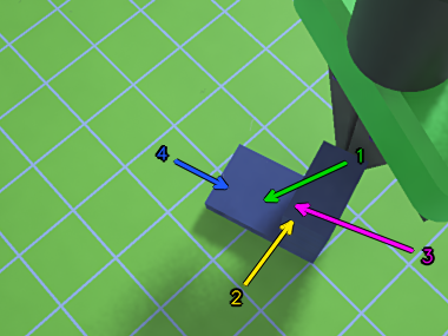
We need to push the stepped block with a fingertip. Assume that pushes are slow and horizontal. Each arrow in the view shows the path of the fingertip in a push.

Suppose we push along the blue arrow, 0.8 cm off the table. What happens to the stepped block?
It slides along with almost no turn.
